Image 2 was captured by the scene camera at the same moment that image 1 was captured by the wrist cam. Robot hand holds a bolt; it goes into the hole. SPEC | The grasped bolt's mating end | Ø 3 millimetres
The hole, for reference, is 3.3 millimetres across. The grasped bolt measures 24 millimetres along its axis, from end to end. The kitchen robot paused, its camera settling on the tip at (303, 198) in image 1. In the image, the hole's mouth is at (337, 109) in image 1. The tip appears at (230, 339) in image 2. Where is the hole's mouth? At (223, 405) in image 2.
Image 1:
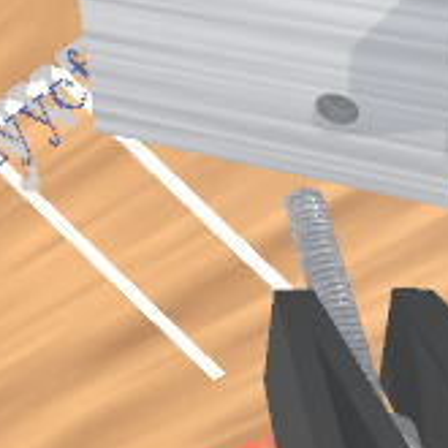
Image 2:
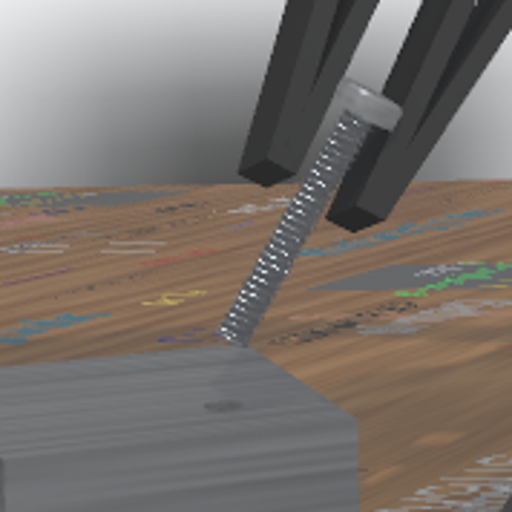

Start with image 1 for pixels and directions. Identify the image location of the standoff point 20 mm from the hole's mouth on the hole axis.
(248, 288)
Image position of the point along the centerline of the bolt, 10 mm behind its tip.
(333, 302)
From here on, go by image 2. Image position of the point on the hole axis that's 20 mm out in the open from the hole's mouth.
(217, 171)
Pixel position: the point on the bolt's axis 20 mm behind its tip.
(351, 129)
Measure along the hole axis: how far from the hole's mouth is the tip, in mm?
6.6 mm
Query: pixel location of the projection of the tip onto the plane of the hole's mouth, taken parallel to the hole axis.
(232, 417)
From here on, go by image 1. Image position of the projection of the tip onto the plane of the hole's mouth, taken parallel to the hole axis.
(330, 141)
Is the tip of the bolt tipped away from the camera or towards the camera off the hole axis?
Away
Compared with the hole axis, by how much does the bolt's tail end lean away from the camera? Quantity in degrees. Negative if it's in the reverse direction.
-3
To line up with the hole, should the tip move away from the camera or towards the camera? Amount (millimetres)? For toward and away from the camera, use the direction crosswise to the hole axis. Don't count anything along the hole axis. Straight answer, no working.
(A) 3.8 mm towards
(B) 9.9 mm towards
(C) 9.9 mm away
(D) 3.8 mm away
A
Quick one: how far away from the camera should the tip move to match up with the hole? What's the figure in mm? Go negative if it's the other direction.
-3.8
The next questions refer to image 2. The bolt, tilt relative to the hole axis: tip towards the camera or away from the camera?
Towards
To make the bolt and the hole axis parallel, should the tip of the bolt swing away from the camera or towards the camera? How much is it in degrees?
Away, 4 deg
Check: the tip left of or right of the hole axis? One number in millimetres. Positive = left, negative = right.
-0.7
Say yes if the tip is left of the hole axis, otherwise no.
No
